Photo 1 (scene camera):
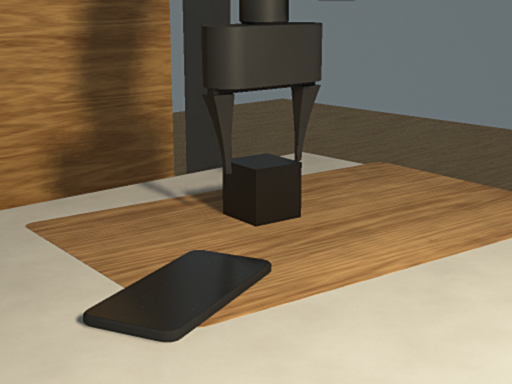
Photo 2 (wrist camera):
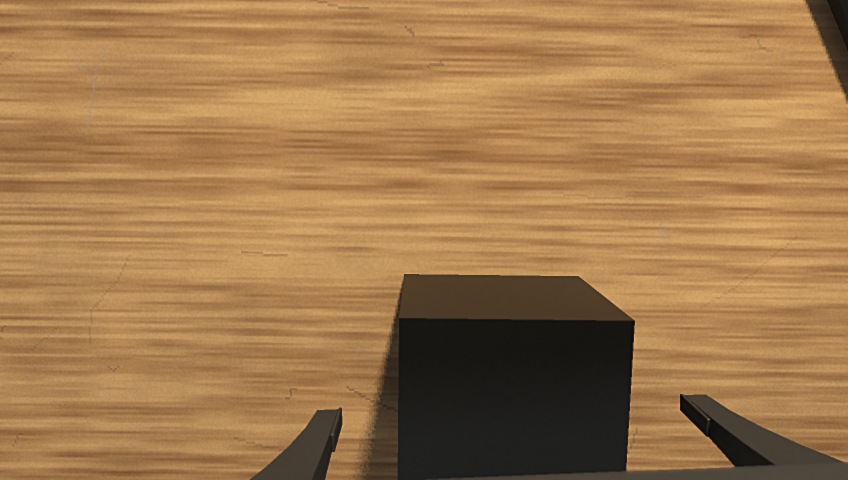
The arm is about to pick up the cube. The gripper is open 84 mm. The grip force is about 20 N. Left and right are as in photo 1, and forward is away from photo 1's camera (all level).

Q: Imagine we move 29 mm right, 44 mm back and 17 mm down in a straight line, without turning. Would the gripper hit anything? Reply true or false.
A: false
